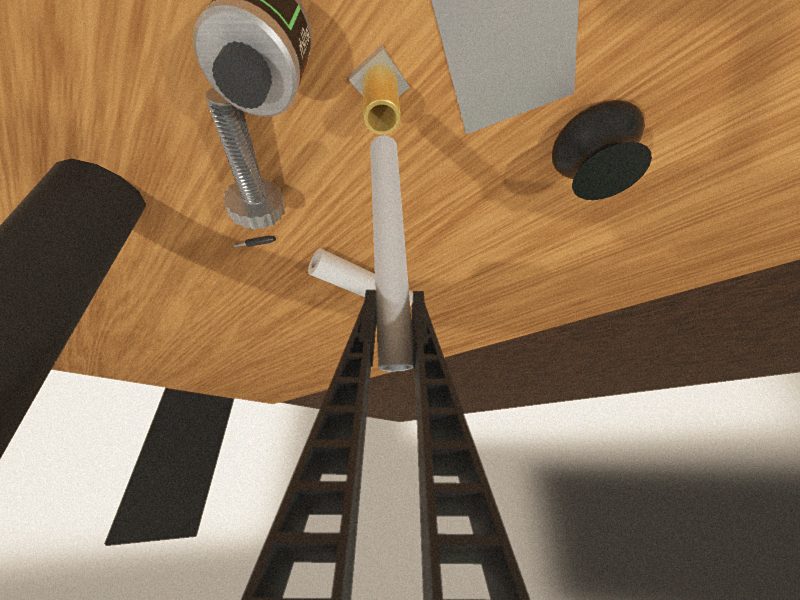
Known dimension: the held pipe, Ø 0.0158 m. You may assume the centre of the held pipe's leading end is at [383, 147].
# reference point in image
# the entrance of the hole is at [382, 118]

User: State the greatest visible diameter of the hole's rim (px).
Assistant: 29 px

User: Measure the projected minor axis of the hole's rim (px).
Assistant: 27 px

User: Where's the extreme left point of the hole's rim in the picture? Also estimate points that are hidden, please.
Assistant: [367, 119]

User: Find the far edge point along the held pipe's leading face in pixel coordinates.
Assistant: [384, 158]

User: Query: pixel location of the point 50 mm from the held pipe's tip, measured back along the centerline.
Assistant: [387, 215]

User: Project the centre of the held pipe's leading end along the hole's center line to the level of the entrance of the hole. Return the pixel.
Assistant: [382, 120]

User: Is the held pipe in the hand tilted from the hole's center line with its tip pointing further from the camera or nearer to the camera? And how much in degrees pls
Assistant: 0°

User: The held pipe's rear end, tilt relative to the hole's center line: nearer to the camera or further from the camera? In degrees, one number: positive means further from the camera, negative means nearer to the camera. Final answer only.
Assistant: 0

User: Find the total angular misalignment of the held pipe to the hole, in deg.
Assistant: 0°
